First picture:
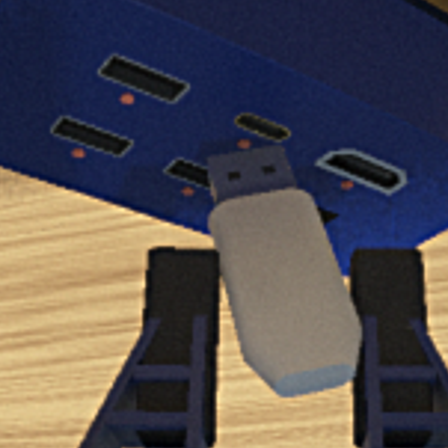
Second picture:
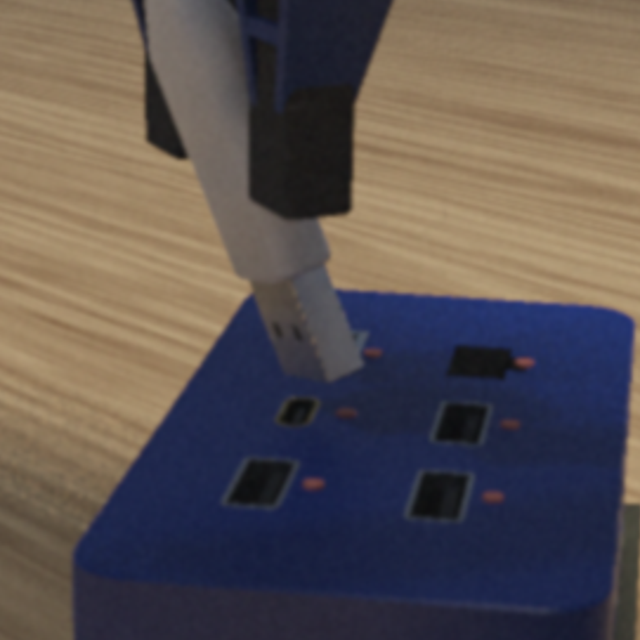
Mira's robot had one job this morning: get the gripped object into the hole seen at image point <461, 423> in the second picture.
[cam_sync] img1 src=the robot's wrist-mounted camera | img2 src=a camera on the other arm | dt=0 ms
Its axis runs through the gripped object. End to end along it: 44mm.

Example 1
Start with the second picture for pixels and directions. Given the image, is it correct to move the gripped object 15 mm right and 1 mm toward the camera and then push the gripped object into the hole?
No. Swing the gripped object's back end 21.6° right and 3.6° toward the camera, pivoting on its tip. Turn it 35.6° clockwise, as seen from its back end. Then make that move, and push it straight in.

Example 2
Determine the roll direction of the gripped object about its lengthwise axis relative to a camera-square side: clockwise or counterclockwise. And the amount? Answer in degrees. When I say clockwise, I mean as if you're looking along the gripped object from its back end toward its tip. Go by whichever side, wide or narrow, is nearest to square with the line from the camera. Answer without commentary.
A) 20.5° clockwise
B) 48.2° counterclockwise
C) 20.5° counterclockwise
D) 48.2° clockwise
C
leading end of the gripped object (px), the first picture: (244, 161)
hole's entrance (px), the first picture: (203, 176)
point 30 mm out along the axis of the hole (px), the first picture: (195, 340)
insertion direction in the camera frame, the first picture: [0.00, -0.89, 0.45]
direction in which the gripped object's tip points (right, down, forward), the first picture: [-0.23, -0.70, 0.68]
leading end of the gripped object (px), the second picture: (324, 371)
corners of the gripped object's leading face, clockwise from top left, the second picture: (284, 375), (319, 358), (365, 367), (329, 384)
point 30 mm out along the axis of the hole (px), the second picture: (472, 151)
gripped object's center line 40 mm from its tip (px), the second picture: (188, 18)
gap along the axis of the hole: 5 mm
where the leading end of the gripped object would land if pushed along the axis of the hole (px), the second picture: (323, 417)
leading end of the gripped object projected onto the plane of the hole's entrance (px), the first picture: (245, 133)
